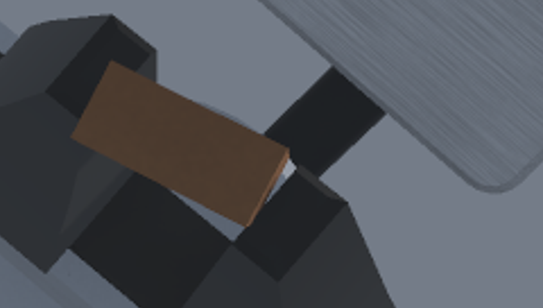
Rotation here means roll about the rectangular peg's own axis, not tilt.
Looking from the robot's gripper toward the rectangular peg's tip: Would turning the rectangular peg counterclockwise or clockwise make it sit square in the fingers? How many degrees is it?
12.3° counterclockwise
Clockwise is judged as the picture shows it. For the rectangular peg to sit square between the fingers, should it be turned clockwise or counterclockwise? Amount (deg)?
12.3° clockwise
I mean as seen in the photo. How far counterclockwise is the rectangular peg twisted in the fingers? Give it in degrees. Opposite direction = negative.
12.3
